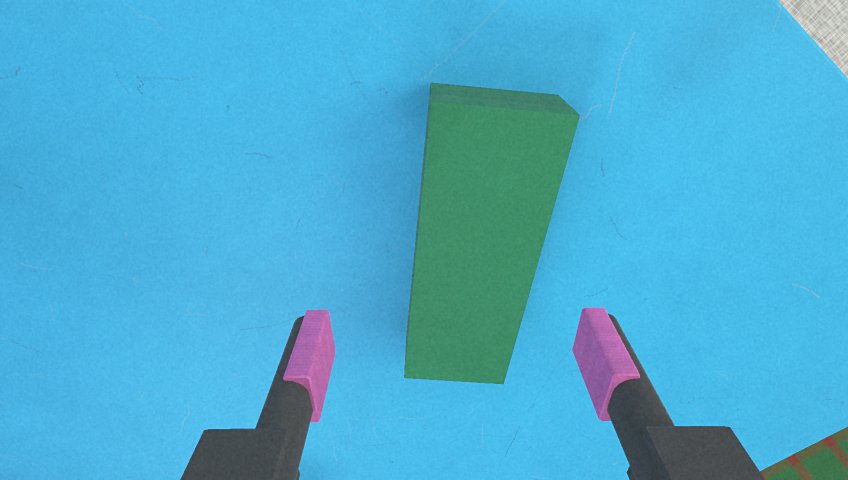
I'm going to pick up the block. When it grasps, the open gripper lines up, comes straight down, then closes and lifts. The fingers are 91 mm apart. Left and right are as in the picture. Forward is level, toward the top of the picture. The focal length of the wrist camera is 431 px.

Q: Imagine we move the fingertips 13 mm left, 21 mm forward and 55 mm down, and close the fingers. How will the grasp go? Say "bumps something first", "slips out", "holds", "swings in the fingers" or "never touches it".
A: bumps something first

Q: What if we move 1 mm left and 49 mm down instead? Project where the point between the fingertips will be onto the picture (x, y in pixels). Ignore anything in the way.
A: (445, 256)

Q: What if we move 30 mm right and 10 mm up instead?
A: (542, 350)

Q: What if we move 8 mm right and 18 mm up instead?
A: (482, 368)

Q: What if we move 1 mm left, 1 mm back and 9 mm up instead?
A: (451, 351)
